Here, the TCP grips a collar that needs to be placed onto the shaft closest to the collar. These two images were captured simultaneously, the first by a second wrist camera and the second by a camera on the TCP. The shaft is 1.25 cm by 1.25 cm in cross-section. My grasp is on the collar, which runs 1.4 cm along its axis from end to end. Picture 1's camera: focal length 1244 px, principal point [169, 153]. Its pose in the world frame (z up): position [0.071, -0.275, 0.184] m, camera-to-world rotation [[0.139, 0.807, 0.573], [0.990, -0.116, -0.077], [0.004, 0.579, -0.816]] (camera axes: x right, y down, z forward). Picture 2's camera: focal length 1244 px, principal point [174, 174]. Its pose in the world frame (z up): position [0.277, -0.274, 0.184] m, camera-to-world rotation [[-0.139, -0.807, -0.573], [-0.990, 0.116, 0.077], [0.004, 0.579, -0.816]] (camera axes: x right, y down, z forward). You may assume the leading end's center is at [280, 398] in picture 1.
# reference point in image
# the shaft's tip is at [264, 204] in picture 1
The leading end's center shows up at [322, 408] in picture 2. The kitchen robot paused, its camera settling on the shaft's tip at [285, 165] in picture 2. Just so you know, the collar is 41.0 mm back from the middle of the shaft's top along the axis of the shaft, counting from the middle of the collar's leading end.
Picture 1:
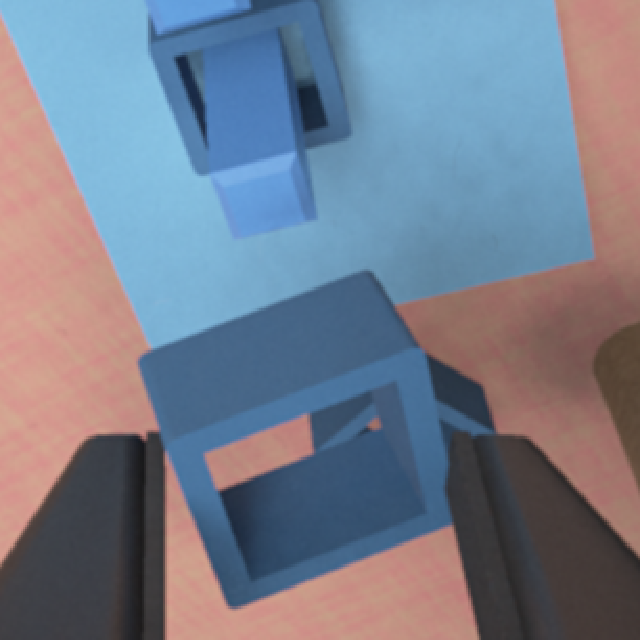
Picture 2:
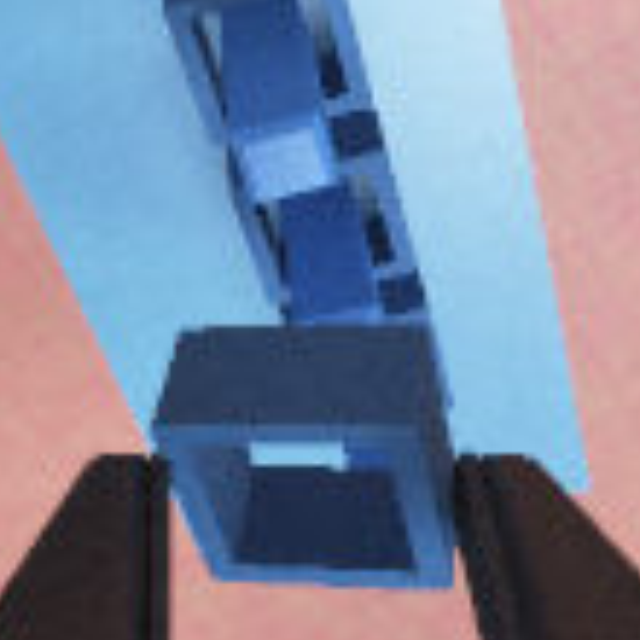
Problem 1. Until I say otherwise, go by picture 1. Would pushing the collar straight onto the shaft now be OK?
Not yet. Swing the collar's back end 14° to the left and 3° away from the viewer, pivoting on its leading end. Twist it 3° anticlockwise, as seen from its back end. Move the collar 4 mm away from the viewer. Then slide it straight on.
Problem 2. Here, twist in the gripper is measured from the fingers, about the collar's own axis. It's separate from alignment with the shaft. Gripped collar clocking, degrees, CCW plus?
+16°
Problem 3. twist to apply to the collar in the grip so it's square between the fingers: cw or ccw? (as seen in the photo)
cw
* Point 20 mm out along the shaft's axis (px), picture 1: [275, 300]
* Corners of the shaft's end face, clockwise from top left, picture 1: [223, 186], [289, 169], [305, 221], [241, 236]
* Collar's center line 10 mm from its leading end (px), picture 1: [309, 460]
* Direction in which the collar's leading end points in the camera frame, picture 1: [-0.23, -0.49, 0.84]
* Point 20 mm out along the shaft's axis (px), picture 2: [297, 258]
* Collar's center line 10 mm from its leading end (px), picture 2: [309, 481]
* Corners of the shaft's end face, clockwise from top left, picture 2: [242, 146], [310, 128], [327, 183], [261, 200]
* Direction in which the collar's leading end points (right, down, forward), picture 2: [0.22, -0.63, 0.74]
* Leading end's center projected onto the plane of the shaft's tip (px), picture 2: [292, 191]
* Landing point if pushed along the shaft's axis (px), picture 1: [257, 179]
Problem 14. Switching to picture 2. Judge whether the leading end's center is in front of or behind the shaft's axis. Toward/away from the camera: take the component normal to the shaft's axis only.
Behind
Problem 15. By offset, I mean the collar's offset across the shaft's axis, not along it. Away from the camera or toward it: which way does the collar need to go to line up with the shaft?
toward
